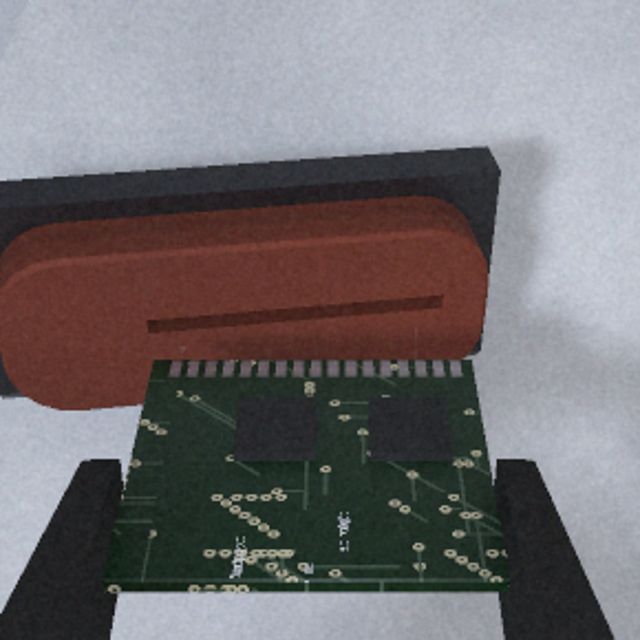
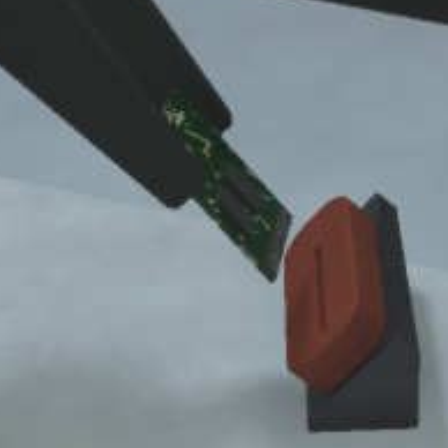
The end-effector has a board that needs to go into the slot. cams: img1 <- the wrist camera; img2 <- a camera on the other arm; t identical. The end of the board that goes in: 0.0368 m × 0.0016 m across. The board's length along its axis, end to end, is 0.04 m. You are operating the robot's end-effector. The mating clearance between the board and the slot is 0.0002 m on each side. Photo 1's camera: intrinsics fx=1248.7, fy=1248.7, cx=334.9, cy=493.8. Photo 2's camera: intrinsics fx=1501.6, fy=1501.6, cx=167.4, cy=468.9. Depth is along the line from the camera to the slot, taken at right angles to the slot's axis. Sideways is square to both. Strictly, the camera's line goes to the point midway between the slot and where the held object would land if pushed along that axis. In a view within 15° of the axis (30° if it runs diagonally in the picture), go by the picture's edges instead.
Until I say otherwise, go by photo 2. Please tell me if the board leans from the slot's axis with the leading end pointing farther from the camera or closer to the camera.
closer
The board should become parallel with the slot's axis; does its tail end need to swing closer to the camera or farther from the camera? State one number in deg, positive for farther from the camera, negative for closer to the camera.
-6
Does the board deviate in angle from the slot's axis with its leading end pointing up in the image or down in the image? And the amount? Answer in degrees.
10° down
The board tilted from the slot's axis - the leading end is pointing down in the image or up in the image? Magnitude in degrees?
10° down
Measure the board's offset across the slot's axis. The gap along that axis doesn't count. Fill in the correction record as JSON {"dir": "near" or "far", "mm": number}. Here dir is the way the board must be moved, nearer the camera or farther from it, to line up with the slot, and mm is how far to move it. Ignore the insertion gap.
{"dir": "far", "mm": 1}
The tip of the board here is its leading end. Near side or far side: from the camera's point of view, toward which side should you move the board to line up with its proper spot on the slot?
Far side
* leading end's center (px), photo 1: (312, 364)
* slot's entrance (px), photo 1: (297, 314)
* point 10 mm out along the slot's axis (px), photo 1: (309, 362)
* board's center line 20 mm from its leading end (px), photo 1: (309, 462)
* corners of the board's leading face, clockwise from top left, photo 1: (153, 358), (471, 358), (470, 370), (154, 370)
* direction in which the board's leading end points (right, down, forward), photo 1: [0.00, -0.59, 0.81]
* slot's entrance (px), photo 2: (320, 288)
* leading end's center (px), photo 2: (282, 249)
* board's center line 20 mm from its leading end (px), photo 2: (222, 182)
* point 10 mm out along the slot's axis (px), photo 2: (287, 263)
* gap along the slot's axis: 1.3 cm
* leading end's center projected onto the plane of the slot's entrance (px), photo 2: (326, 282)
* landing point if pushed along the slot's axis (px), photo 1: (297, 300)
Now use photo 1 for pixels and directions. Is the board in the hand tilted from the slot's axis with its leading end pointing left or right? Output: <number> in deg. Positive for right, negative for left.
8
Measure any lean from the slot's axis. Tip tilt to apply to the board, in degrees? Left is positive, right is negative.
+8°
